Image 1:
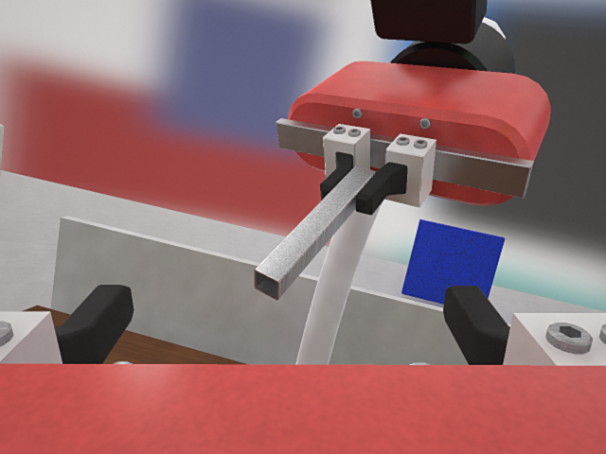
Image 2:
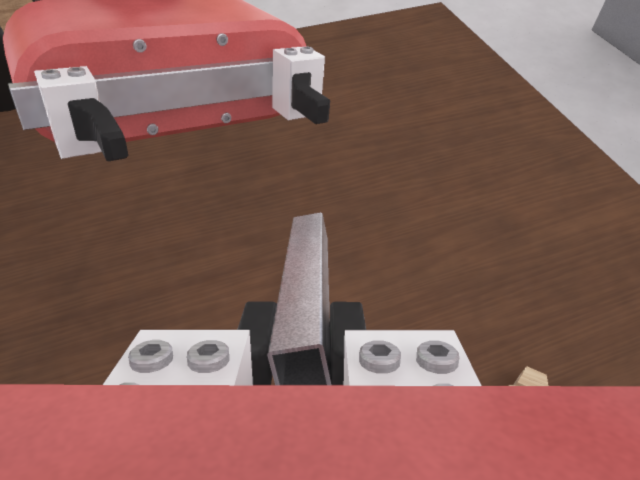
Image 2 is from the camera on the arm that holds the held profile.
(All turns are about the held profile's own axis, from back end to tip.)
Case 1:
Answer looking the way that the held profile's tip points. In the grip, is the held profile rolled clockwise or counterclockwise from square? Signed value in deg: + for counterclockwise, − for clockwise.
11
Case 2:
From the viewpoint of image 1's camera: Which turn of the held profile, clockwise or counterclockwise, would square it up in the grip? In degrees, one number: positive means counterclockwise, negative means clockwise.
11
